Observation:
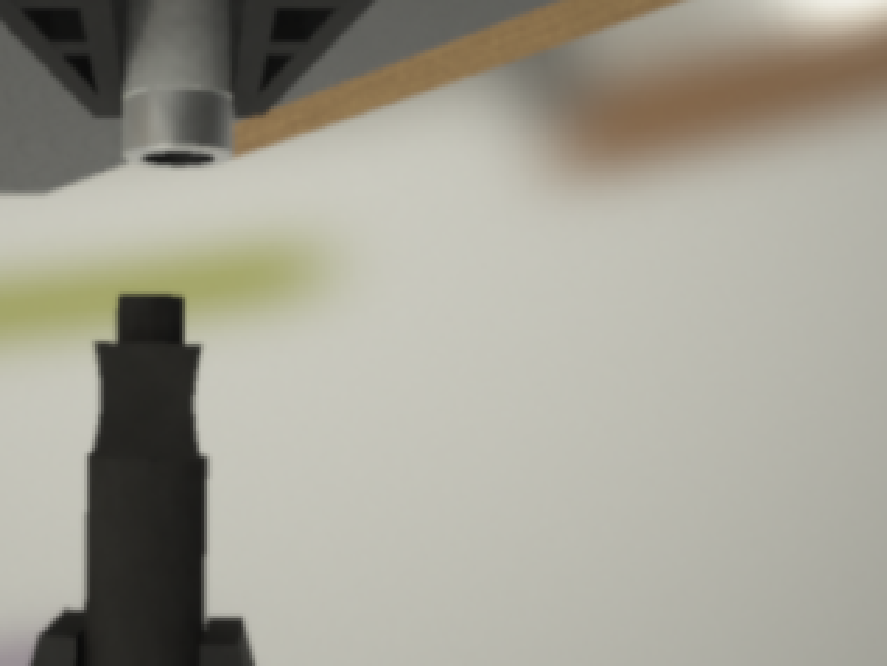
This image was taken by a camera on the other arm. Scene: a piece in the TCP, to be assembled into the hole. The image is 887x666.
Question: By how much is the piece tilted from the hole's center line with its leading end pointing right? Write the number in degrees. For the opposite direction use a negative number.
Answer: 1.2
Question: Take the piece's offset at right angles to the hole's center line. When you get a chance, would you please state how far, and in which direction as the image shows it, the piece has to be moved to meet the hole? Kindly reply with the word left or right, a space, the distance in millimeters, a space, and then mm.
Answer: right 3.3 mm
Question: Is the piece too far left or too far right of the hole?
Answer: left
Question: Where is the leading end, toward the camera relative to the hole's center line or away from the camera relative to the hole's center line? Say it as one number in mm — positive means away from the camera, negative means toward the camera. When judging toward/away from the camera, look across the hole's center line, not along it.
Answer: 2.4
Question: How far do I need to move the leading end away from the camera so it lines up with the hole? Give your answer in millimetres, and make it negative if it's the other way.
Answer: -2.4
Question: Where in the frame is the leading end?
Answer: [151, 296]
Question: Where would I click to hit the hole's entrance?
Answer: [178, 158]
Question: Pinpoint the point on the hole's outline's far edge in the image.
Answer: [177, 165]
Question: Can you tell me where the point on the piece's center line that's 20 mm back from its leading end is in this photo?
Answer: [147, 458]
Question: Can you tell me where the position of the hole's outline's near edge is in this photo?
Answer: [178, 151]
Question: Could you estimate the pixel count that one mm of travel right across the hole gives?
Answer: 8.1
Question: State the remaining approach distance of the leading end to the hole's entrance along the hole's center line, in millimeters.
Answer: 16.8 mm
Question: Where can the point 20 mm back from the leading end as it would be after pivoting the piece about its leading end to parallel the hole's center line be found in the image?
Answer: [151, 458]
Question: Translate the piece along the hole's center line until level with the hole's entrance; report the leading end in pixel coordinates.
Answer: [151, 162]
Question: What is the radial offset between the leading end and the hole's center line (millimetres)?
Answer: 4.1
